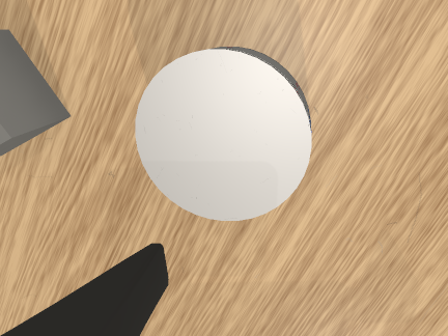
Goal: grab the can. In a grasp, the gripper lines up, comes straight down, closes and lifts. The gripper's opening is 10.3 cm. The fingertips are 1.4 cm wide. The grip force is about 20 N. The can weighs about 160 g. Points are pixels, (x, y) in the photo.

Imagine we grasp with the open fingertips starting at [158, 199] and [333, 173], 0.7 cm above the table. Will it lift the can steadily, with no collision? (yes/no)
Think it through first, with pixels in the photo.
Way in: clear.
The fingers overlap it by 2.8 cm from their tips.
They meet a corner or a slope.
That's too steep for friction to hold.
Answer: no
